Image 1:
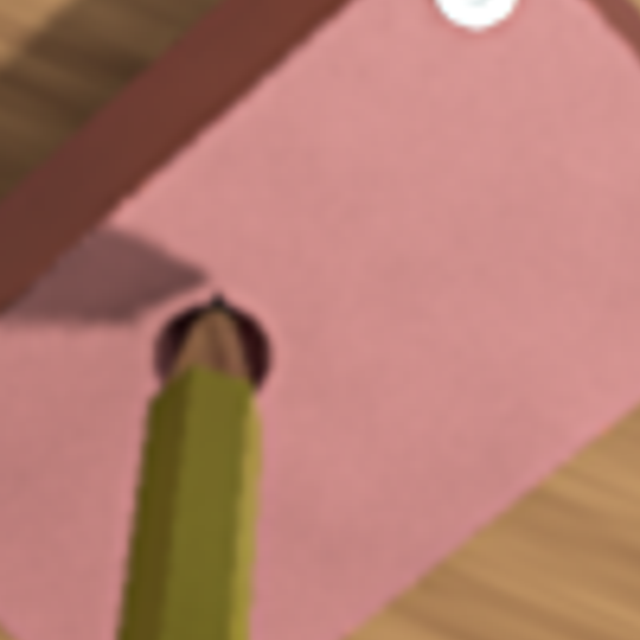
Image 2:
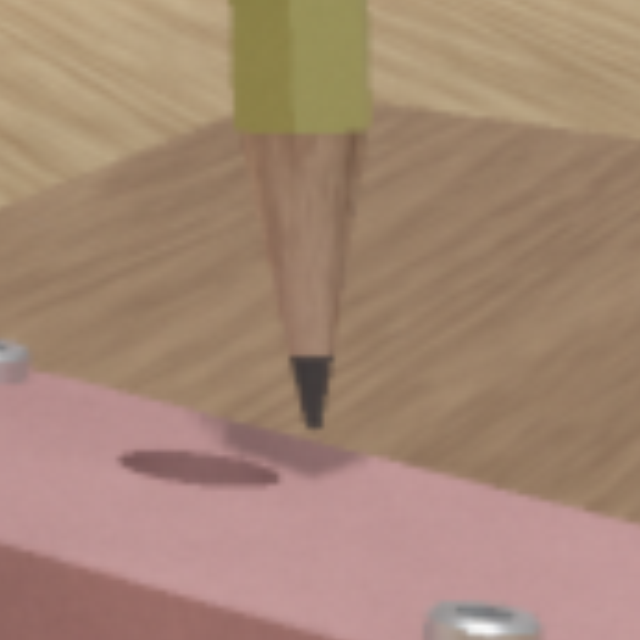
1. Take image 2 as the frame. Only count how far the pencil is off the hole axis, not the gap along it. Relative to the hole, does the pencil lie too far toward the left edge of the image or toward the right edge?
It lies too far toward the right edge.
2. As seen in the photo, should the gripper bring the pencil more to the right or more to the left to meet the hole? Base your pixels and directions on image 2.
It should bring it more to the left.
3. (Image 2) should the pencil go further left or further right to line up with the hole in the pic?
further left
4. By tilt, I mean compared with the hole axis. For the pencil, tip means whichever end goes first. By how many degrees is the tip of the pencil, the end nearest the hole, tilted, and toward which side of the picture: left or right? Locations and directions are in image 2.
6.9° to the right
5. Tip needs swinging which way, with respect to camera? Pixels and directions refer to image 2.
Away from the camera.
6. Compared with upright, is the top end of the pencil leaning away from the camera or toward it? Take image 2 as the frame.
away
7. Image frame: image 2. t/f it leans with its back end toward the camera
false
